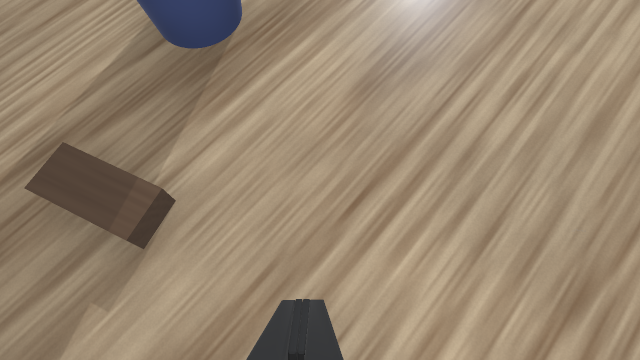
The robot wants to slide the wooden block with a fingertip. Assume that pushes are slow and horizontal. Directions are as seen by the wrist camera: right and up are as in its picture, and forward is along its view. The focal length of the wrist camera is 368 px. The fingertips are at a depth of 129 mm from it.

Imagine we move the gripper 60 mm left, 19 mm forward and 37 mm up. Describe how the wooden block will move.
It slides, and turns counterclockwise by about 10° (seen from above).

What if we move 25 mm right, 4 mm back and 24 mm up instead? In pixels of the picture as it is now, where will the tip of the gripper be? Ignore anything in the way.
[376, 239]

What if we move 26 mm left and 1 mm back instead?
[226, 306]

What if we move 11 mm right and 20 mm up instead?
[333, 247]
